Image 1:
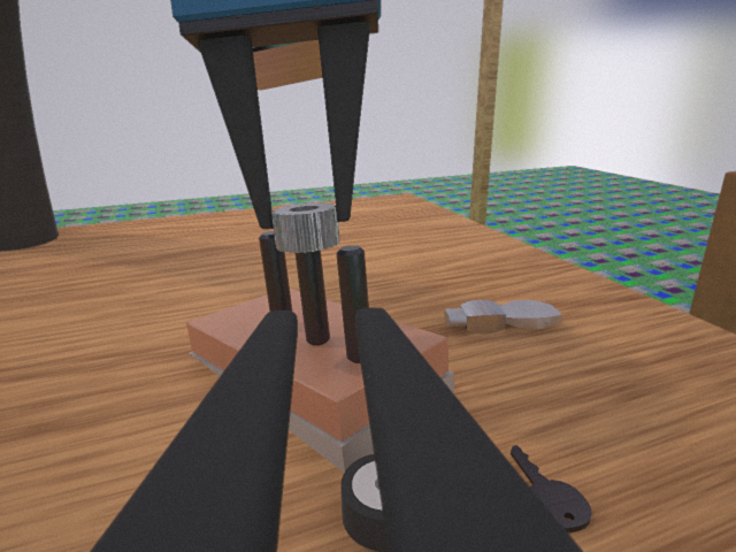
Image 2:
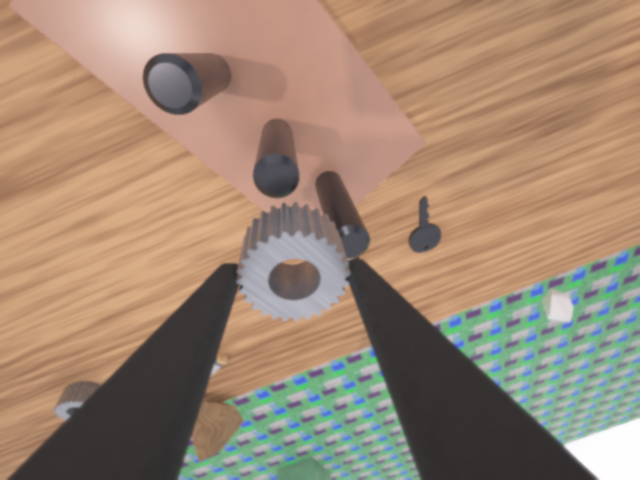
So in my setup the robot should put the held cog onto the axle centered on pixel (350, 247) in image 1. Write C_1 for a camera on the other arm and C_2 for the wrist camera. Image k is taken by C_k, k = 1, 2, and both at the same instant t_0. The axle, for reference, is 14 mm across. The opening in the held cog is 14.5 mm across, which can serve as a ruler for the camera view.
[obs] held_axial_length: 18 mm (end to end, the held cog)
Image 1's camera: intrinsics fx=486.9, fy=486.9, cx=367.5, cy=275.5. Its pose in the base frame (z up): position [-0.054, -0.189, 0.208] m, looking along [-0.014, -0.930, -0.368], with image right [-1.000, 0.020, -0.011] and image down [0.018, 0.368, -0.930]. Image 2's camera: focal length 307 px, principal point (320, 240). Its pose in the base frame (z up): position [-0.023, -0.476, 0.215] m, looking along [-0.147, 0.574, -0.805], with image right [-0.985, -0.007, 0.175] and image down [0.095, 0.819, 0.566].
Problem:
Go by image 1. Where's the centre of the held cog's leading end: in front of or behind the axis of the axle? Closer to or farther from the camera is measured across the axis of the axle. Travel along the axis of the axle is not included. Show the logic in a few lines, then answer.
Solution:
Image 1: leading end at (308, 244), axle at (350, 247)
Image 2: leading end at (292, 246), axle at (351, 245)
Let g be the gap along the axis, d the offset away from image 1's camera, and s the offset to the right in image 1
s ≈ -20.0 mm
In image 1 it looks 3.4 mm out along the axis: 0.97 g + 0.25 d + 0.01 s = 3.4
In image 2 it looks -6.5 mm out along the axis: 0.57 g - 0.79 d + 0.22 s = -6.5
Solving: g = 2.6 mm, d = 4.5 mm
Answer: behind
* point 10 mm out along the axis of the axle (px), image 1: (348, 227)
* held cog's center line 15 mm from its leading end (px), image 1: (304, 214)
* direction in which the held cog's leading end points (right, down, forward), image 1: [0.08, 0.95, 0.31]
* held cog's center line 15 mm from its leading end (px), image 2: (294, 274)
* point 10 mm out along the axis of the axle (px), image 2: (358, 262)
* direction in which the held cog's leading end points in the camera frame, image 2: [-0.11, -0.52, 0.85]
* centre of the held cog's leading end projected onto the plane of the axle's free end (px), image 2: (292, 241)
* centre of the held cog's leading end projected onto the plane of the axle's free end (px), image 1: (308, 249)
